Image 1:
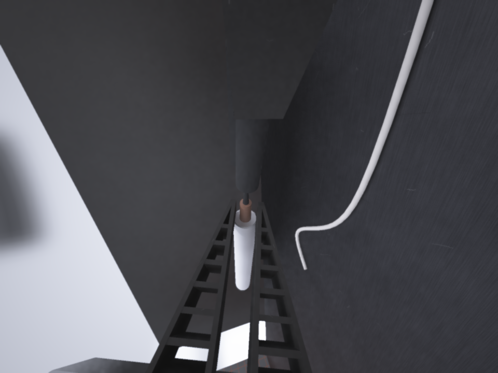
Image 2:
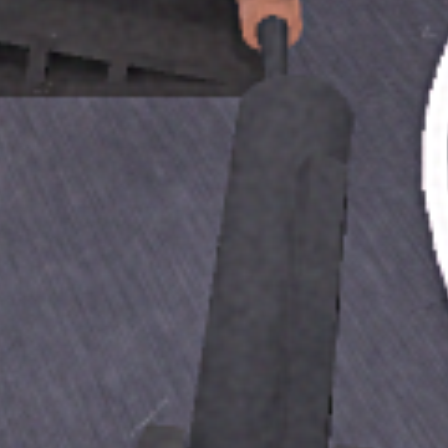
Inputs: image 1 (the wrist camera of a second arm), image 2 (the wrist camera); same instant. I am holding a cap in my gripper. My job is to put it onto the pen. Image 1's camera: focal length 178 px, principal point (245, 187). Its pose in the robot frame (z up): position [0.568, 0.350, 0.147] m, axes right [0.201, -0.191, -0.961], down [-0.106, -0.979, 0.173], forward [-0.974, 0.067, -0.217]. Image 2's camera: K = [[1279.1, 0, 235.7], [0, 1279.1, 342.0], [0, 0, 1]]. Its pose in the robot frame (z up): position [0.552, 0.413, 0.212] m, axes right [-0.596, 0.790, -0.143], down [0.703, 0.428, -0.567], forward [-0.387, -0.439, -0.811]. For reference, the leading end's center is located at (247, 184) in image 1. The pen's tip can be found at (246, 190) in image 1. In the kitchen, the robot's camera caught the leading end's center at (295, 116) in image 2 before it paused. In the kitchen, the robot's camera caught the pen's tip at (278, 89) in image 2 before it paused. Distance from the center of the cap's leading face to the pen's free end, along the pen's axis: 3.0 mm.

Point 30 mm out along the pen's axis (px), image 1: (248, 130)
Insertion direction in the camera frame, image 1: [-0.02, 0.72, 0.70]
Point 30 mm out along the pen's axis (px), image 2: (309, 351)
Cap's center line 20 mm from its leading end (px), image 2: (276, 285)
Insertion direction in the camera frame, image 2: [-0.06, -0.81, 0.58]
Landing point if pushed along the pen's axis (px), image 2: (292, 93)
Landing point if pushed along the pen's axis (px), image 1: (247, 188)
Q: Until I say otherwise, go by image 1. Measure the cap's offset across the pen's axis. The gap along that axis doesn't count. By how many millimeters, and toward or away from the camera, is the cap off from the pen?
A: 1.4 mm away from the camera.
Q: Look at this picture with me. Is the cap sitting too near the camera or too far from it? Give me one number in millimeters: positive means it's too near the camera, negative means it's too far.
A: -1.4 mm
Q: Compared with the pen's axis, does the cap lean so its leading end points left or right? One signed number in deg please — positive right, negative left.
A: -1
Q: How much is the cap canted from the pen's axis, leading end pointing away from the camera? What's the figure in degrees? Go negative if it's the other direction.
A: 9
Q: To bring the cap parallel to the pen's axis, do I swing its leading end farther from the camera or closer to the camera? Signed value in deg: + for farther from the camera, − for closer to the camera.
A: -9
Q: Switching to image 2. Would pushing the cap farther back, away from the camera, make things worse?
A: Yes
